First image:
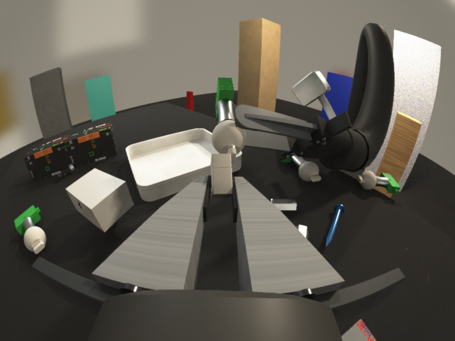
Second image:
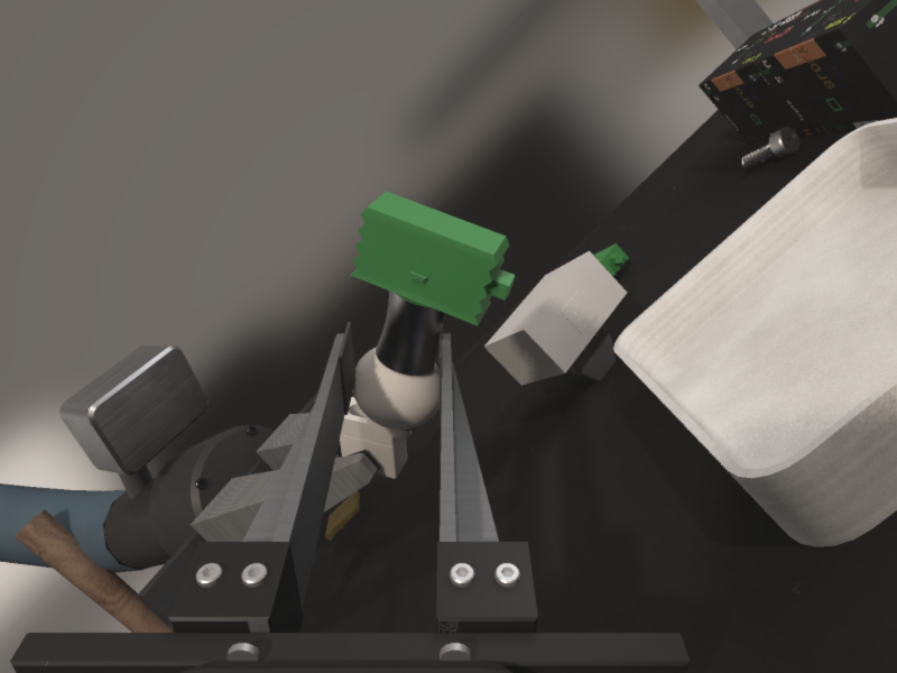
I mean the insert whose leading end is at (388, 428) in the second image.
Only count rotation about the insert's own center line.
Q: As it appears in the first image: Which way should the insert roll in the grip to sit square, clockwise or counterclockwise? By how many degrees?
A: 20° clockwise
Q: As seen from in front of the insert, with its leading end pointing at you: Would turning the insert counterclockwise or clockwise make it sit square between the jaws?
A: clockwise
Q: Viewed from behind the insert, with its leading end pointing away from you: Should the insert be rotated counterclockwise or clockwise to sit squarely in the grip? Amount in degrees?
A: 20° counterclockwise
